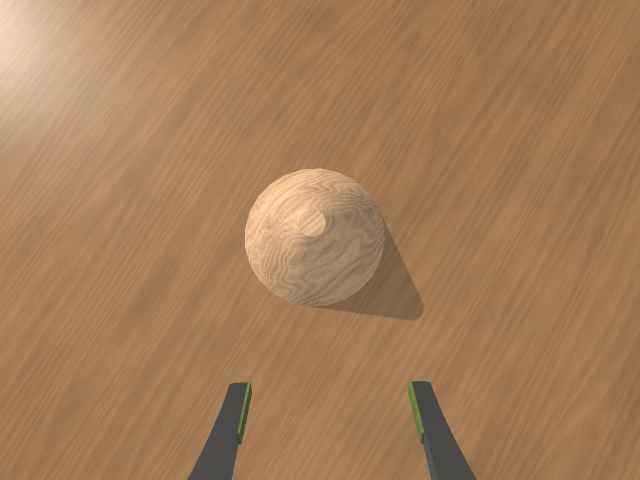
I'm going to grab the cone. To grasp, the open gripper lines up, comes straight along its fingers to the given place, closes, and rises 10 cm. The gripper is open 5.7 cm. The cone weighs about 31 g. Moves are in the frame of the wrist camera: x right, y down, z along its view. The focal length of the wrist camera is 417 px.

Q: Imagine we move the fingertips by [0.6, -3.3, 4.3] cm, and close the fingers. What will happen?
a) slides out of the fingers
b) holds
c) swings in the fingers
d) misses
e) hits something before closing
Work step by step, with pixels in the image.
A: Open fingertips: [279, 284] and [401, 283]
Their height above the table: 1.7 cm
Way in: clear.
Between the pads: nothing. They close 0.4 cm short of it.
Answer: d
